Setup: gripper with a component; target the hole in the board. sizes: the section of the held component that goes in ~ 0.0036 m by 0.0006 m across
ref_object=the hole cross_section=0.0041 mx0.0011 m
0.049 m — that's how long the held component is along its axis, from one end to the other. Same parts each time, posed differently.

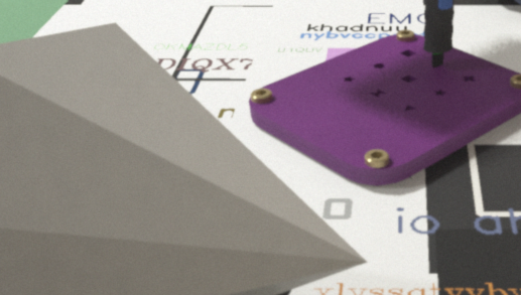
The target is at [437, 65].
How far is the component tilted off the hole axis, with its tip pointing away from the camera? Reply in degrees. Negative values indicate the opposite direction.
+1
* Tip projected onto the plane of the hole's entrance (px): [437, 65]
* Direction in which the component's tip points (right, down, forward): [0.00, 0.77, 0.63]

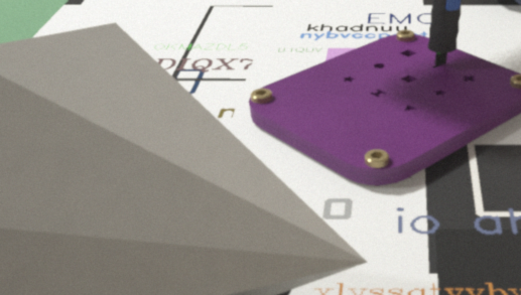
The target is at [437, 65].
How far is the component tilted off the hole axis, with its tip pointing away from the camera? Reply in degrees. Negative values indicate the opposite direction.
+3
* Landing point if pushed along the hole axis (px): [440, 64]
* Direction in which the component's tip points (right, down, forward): [-0.06, 0.74, 0.66]

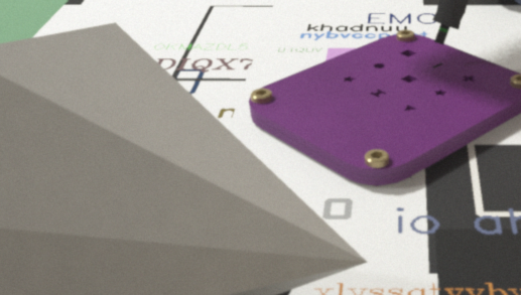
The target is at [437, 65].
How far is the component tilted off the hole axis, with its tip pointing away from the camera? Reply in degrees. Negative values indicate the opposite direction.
-20
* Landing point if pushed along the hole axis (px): [438, 65]
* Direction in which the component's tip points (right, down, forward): [-0.34, 0.88, 0.32]

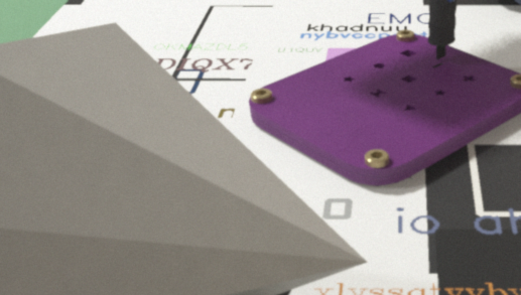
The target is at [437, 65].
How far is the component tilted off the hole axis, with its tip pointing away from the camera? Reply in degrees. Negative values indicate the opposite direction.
0
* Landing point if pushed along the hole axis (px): [440, 60]
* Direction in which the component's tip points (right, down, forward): [0.00, 0.78, 0.63]

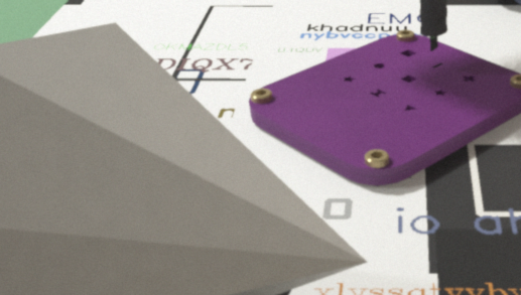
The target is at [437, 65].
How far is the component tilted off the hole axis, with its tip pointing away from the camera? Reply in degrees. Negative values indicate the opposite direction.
0
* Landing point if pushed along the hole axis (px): [433, 70]
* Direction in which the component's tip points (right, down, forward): [0.04, 0.78, 0.62]

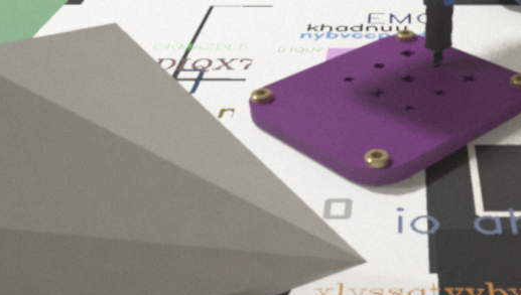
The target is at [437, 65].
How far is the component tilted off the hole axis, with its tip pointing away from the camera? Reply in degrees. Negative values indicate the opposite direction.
0
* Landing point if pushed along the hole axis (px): [437, 65]
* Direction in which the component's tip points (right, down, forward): [0.00, 0.78, 0.63]

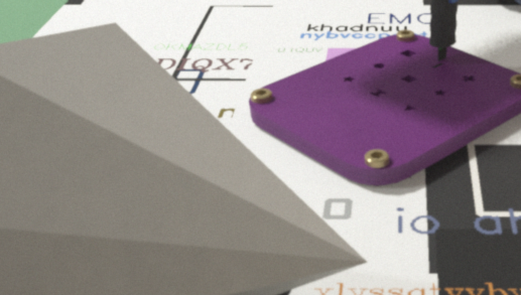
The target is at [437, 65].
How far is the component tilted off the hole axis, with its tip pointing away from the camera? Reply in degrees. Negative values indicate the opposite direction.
0
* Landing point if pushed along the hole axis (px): [442, 59]
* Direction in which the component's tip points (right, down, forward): [0.00, 0.78, 0.63]

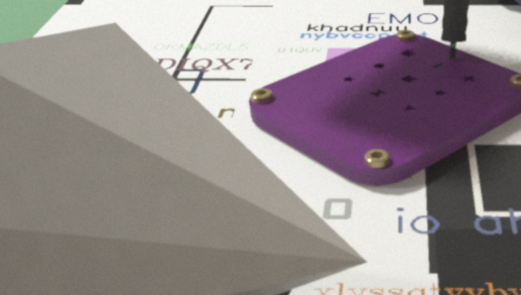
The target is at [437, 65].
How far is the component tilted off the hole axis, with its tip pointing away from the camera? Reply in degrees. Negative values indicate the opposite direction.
-14
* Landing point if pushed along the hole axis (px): [452, 60]
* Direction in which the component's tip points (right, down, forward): [-0.05, 0.90, 0.43]
